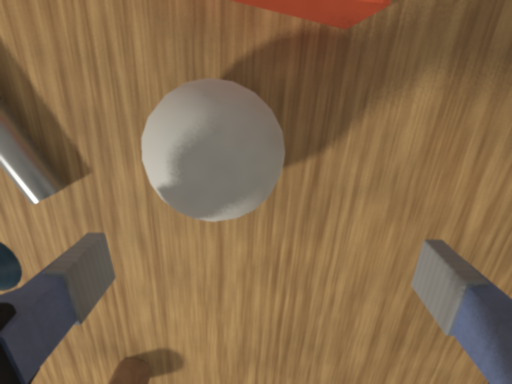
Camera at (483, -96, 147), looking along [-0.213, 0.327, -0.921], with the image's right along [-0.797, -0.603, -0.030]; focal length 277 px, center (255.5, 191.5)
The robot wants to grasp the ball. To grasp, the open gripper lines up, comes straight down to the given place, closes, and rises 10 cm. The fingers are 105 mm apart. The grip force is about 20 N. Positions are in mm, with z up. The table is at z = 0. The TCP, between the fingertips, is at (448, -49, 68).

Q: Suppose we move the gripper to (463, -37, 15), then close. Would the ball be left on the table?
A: Yes.
